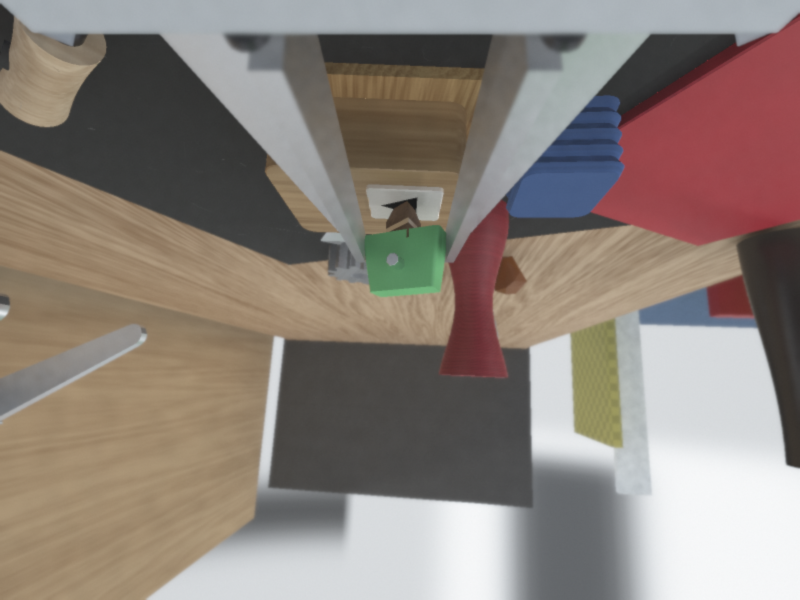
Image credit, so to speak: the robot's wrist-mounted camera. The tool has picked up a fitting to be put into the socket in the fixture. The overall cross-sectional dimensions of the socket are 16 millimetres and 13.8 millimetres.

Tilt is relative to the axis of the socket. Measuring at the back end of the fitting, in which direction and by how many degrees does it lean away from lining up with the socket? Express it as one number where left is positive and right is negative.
-3°

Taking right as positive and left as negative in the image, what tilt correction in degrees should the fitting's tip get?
3°

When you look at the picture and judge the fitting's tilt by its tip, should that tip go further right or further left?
The tip should go further right.

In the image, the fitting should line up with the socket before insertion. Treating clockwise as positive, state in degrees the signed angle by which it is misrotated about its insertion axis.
-22°
